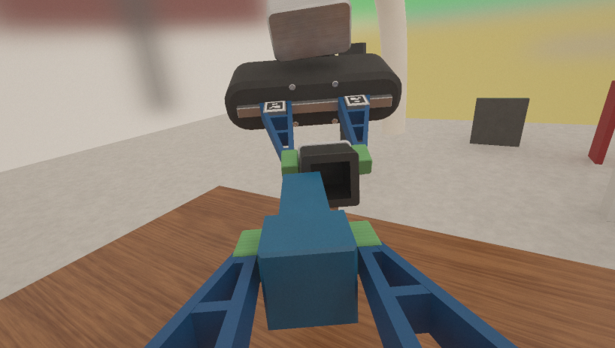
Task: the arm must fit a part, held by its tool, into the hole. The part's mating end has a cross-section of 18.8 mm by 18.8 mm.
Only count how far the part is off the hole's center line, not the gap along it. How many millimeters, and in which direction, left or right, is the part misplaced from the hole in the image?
15.4 mm, left

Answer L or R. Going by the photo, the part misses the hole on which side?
L

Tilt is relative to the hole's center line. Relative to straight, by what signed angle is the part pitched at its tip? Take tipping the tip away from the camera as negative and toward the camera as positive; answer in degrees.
+3°

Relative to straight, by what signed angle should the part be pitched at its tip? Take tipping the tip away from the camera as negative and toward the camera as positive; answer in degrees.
-3°
